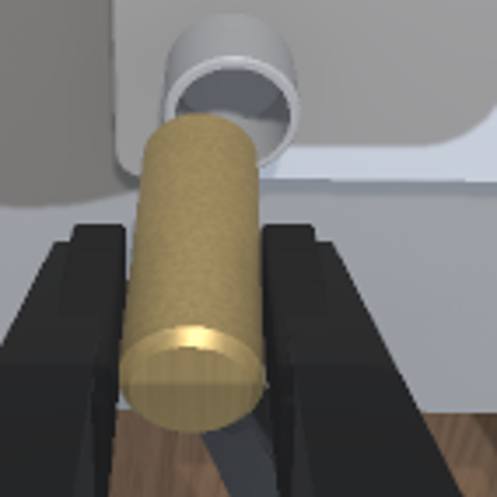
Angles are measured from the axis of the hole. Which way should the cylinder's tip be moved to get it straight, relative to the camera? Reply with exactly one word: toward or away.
away
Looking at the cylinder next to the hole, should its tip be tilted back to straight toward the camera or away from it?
Its tip should be tilted back away from the camera.
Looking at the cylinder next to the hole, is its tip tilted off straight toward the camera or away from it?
Its tip is tilted off toward the camera.
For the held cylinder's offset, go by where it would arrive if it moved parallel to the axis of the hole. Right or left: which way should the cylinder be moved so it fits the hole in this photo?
right
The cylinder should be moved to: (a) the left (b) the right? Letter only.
b
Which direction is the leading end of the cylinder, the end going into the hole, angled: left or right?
right
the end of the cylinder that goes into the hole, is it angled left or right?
right
